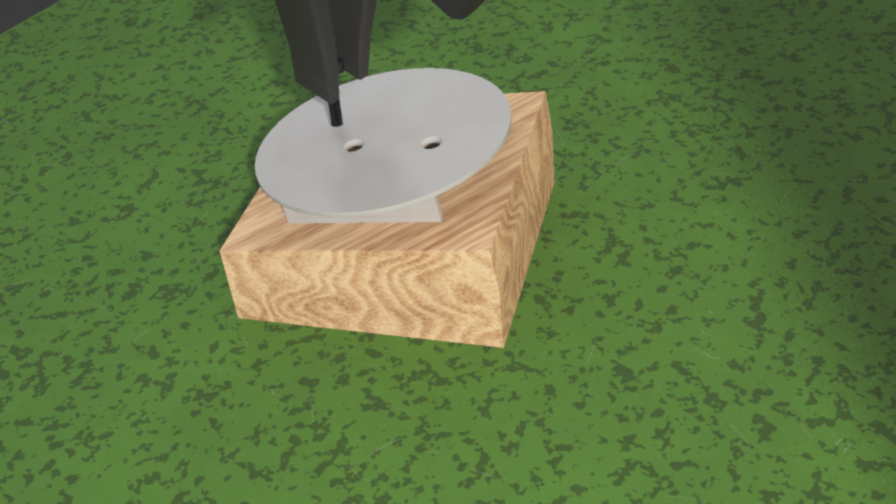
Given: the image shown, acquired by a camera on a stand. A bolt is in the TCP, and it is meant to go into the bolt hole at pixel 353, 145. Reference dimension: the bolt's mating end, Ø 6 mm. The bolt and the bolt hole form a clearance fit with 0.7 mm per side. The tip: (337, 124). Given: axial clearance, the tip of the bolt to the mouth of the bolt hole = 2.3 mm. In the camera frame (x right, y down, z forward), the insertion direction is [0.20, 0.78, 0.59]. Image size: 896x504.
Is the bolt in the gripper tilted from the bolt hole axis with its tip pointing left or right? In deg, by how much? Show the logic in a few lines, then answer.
Tip at (337, 124)
10 mm back along its center line: (334, 104)
If it were straight, that would be at (331, 106)
The difference has a component of 3.0 px right
At about 2.17 px/mm, that's 3.0 / 2.17 = 1.4 mm
Its back end leans asin(1.4 / 10) = 8° that way, so its tip points left
Answer: Left, 8 deg

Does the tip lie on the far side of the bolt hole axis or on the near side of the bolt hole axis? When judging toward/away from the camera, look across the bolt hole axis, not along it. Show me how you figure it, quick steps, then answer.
Tip at (337, 124), bolt hole at (353, 145)
Gap along the axis ≈ 2.3 mm
Pushed straight in, it lands at (338, 128)
Its miss has a component of 20.2 px to the far side
Scale that way ≈ 1.07 px/mm
Offset = 20.2 / 1.07 = 18.9 mm
Answer: Far side

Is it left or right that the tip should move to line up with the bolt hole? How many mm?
Right, 4.5 mm

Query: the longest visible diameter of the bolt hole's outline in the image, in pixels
16 px

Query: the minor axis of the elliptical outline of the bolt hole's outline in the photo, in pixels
8 px

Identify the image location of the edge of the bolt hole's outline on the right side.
(361, 143)

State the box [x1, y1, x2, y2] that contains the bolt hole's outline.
[345, 141, 361, 150]

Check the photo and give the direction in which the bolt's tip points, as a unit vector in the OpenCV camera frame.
[0.09, 0.88, 0.47]

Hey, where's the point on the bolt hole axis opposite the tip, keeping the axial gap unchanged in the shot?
(352, 141)
